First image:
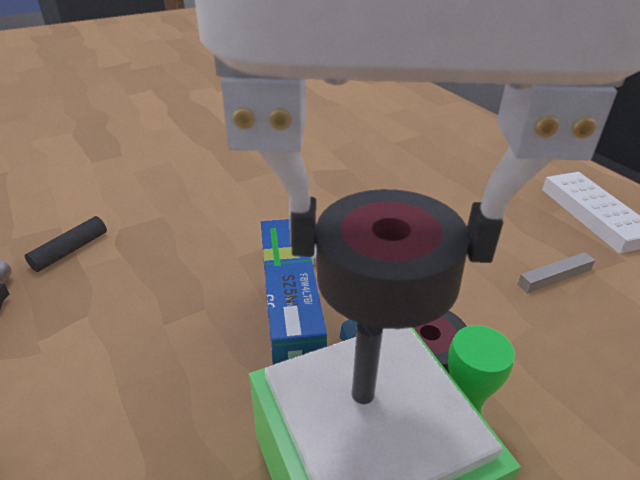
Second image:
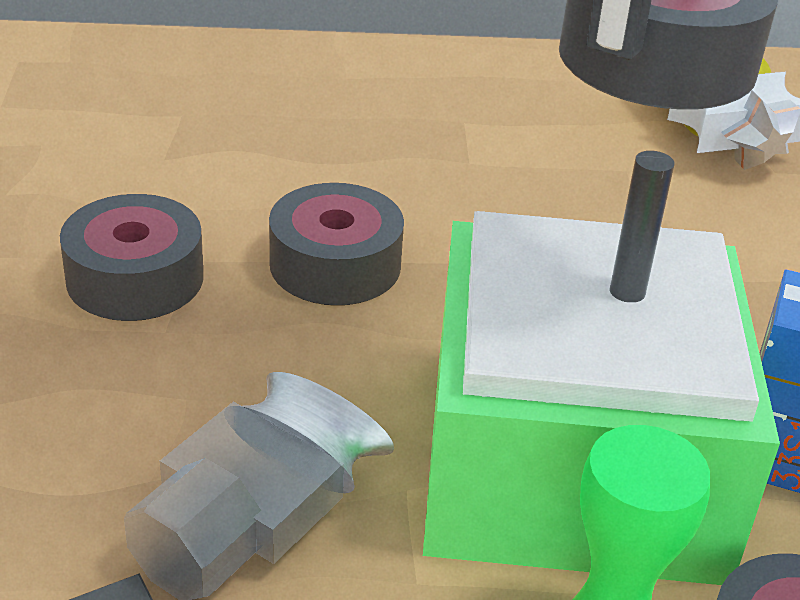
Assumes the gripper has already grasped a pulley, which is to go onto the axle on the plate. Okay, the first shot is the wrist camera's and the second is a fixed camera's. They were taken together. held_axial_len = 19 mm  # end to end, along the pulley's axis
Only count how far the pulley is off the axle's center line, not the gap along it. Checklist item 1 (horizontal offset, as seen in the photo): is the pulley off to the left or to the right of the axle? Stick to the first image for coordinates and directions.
Right
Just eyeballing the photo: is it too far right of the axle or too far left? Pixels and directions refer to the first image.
It's too far right.
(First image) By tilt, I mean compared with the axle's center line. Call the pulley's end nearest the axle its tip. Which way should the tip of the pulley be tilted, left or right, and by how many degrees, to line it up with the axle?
Left, 2 degrees
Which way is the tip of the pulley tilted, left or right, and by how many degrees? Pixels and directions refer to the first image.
Right, 2 degrees
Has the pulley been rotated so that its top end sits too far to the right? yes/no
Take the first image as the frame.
no
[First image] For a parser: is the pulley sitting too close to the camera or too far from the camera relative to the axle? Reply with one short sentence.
It is too close to the camera.
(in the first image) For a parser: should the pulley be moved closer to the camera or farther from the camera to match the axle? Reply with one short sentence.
It should be moved farther from the camera.
